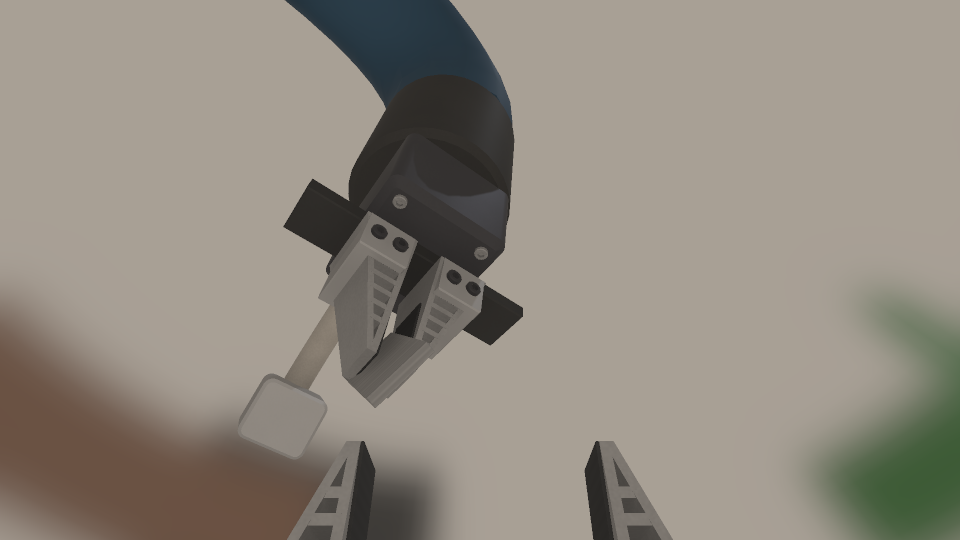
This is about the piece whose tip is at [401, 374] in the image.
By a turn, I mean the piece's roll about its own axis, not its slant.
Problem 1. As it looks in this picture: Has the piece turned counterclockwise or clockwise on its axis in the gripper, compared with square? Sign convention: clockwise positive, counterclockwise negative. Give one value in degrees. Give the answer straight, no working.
20.0
